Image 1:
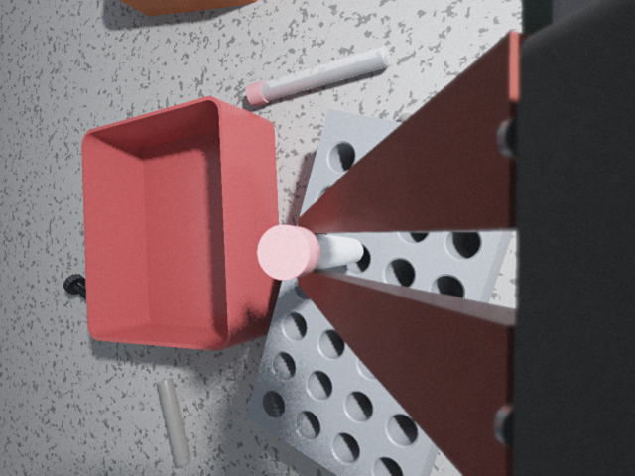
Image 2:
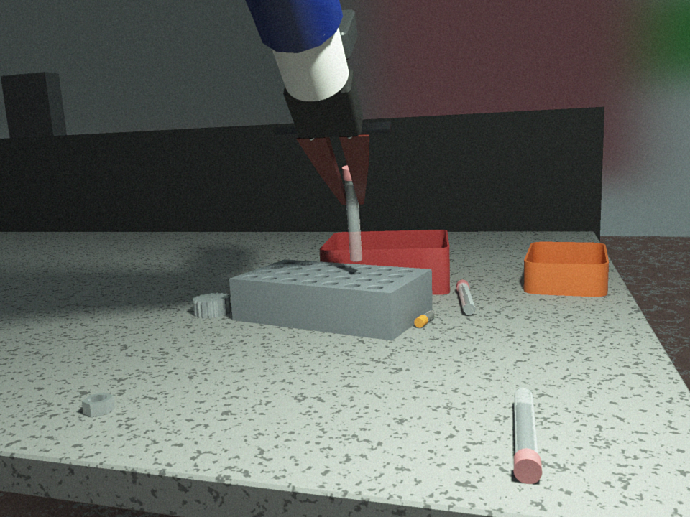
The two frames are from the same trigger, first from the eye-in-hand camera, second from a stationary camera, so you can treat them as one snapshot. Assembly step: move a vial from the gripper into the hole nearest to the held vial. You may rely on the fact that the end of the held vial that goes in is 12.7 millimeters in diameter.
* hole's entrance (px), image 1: [355, 258]
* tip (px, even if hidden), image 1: [350, 250]
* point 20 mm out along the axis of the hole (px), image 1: [339, 260]
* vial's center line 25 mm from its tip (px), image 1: [340, 251]
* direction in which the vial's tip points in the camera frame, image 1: [0.26, 0.02, 0.97]
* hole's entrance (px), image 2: [353, 272]
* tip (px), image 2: [356, 259]
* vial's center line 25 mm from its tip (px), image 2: [354, 238]
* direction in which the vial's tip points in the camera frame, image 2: [0.07, 0.90, 0.43]
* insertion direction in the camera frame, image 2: [0.05, 0.98, 0.20]
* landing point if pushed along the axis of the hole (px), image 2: [356, 273]
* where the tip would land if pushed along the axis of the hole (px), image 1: [362, 250]
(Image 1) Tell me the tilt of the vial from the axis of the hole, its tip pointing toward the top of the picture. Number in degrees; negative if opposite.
0
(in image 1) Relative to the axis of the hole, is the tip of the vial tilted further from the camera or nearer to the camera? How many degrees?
further, 14°
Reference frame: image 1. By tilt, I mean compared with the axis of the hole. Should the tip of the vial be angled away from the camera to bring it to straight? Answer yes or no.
no
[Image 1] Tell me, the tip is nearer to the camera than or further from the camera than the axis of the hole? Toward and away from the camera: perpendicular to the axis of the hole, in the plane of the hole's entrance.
nearer
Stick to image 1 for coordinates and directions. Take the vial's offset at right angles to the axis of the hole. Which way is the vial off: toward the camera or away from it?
Toward the camera, 4.4 mm.
